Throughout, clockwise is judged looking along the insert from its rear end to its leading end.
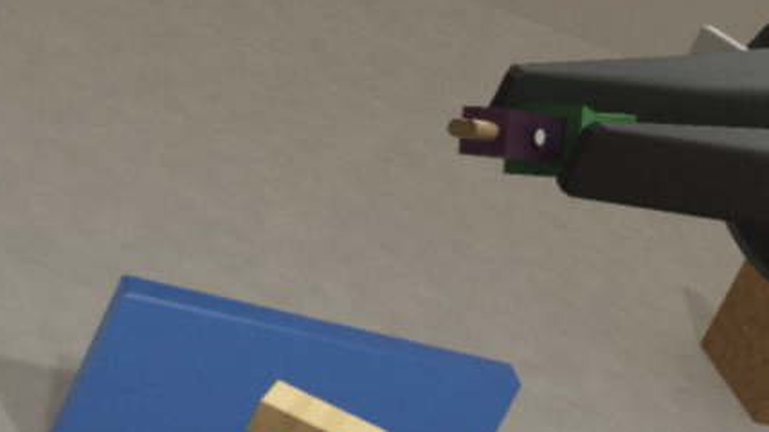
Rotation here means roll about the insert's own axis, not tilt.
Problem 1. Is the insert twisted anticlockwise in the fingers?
No

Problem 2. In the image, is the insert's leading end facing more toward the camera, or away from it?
Toward
